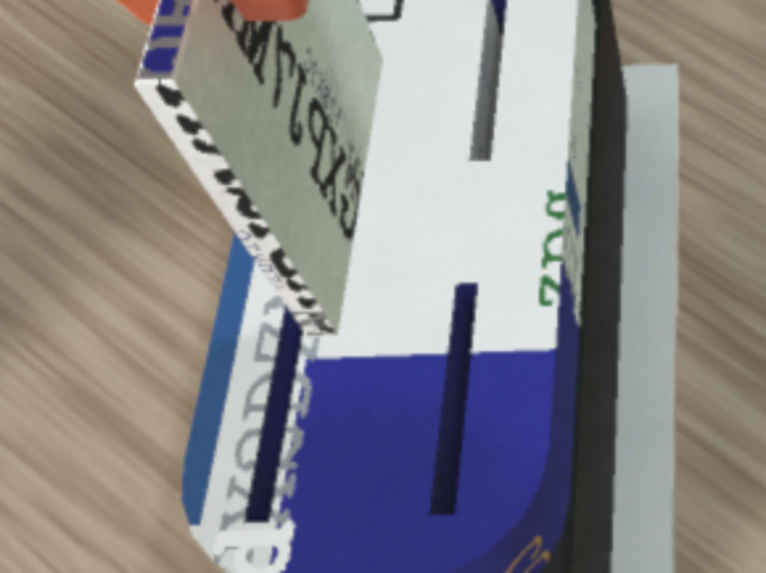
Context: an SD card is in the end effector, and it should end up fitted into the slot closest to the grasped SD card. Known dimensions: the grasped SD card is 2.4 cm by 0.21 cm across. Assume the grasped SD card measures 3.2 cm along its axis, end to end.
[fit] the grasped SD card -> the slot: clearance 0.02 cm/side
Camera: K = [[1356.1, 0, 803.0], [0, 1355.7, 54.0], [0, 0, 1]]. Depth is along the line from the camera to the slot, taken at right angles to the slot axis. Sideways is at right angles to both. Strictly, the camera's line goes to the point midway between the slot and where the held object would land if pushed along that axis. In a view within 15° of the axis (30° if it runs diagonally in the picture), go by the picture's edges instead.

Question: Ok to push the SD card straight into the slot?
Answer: Yes. It's lined up and straight, so guide it straight in.
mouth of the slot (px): (455, 393)
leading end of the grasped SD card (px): (348, 189)
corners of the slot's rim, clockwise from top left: (455, 283), (478, 282), (455, 514), (429, 515)
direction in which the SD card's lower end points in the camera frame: [-0.01, 0.58, 0.81]
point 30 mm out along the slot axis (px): (384, 256)
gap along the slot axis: 41.2 mm
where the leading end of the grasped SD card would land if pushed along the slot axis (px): (455, 393)
